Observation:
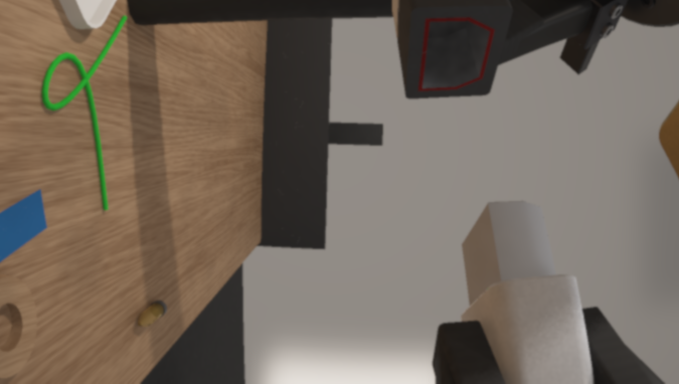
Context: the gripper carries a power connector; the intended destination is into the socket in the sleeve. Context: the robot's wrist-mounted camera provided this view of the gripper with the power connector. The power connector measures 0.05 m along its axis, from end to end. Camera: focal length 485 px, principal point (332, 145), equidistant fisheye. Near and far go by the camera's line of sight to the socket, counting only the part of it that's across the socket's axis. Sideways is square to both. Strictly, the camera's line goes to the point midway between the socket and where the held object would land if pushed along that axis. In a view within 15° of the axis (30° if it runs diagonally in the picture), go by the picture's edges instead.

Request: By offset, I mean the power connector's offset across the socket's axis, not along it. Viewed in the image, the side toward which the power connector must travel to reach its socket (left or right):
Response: Left
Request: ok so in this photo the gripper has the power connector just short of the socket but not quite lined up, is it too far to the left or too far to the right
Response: too far to the right
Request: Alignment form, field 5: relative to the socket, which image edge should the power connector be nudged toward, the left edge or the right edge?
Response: Left edge
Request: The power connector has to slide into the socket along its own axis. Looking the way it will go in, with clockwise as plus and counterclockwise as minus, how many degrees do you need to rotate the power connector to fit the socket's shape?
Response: -5°
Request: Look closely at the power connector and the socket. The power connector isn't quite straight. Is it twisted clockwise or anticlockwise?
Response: clockwise
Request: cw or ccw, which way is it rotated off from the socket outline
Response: cw
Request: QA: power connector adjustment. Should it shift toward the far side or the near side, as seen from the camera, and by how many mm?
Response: Near side, 15.4 mm
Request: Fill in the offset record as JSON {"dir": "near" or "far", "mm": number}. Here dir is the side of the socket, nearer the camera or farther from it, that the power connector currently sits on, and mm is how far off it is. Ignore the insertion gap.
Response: {"dir": "far", "mm": 15.4}
